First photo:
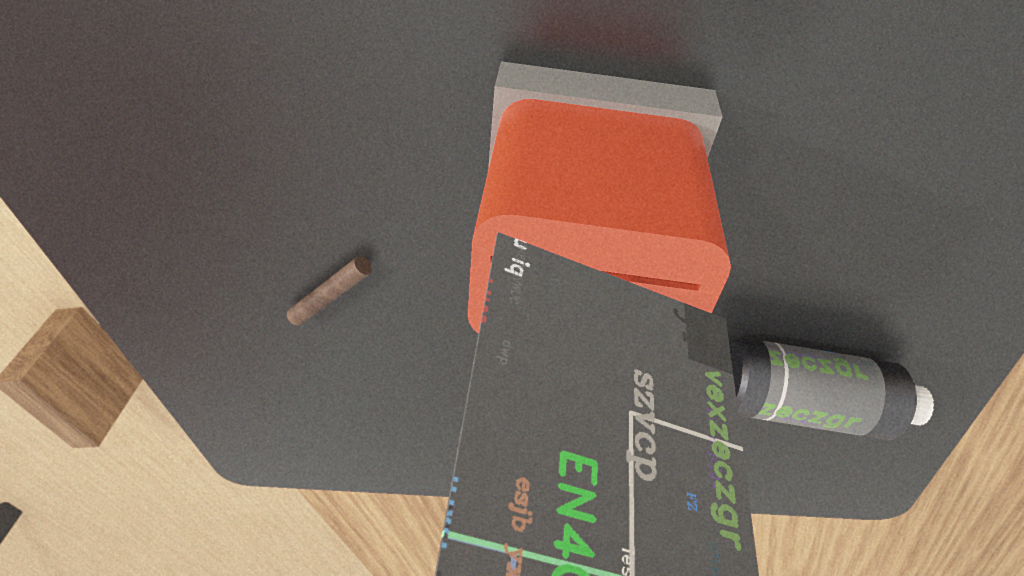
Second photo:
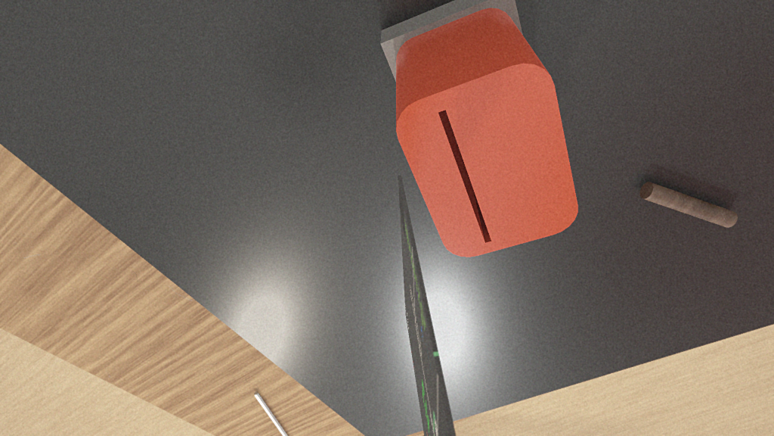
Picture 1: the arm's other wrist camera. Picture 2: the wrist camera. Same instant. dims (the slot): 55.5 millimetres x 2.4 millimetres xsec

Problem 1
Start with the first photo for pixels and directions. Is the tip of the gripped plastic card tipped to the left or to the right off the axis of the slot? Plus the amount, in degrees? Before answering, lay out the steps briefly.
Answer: Tip at (616, 277)
50 mm back along its center line: (613, 515)
If it were straight, that would be at (621, 501)
The difference has a component of 7.1 px to the left
At about 6.53 px/mm, that's 7.1 / 6.53 = 1.1 mm
Its back end leans asin(1.1 / 50) = 1° that way, so its tip points to the right
Answer: 1 degree right

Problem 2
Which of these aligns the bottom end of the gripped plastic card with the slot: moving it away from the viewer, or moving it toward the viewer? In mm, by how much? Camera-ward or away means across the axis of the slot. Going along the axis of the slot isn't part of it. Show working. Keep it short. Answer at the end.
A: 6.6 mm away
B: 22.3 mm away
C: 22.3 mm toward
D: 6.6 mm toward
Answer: The first photo: tip at (616, 277), slot at (594, 273)
The second photo: tip at (403, 252), slot at (467, 183)
Let g be the gap along the axis, d the offset away from the first photo's camera, and s the offset to the right in the first photo
s ≈ 5.0 mm
In the first photo it looks 0.9 mm out along the axis: 0.68 g + 0.74 d - 0.02 s = 0.9
In the second photo it looks -22.9 mm across the axis (right is positive): 0.96 d - 0.29 s = -22.9
Solving: g = 25.8 mm, d = -22.3 mm
Answer: B

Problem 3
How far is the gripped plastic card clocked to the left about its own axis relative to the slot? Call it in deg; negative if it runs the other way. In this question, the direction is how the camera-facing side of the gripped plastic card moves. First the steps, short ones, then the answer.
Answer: Across its tip, its midline runs from (503, 234) to (719, 316)
Matched to the slot, that would run from (494, 260) to (738, 294)
So it's rolled about 18° to the right
Answer: -18

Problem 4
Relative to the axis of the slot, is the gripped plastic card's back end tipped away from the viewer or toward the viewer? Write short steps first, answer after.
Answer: Tip at (616, 277)
50 mm back along its center line: (613, 515)
If it were straight, that would be at (621, 501)
The difference has a component of 15.6 px away from the viewer
At about 3.1 px/mm, that's 15.6 / 3.1 = 5.0 mm
Its back end leans asin(5.0 / 50) = 6° that way, so its tip points toward the viewer
Answer: Away
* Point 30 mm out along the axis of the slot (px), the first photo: (593, 361)
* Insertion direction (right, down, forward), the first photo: [0.10, -0.69, 0.71]
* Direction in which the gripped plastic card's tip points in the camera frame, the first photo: [0.11, -0.76, 0.64]
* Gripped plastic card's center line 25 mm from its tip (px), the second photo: (414, 313)
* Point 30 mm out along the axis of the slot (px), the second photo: (480, 241)
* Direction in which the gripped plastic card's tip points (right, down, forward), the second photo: [-0.08, -0.58, 0.81]
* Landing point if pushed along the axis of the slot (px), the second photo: (402, 202)
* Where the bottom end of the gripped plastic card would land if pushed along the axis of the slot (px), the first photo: (614, 203)
